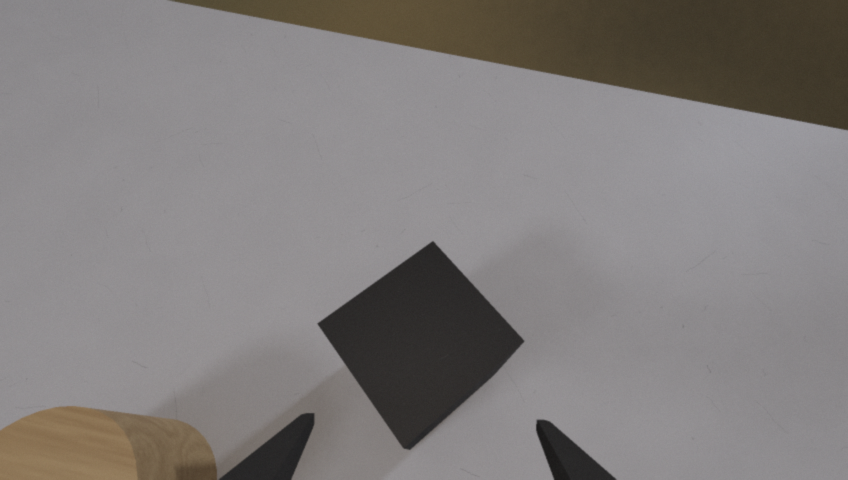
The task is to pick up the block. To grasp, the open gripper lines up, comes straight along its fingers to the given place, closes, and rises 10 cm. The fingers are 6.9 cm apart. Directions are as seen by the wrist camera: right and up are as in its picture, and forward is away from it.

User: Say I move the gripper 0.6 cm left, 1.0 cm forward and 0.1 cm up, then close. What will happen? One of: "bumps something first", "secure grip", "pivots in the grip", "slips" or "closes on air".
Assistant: slips

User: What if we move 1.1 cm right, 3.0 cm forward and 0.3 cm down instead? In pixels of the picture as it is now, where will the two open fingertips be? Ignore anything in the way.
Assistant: [364, 391] and [543, 396]
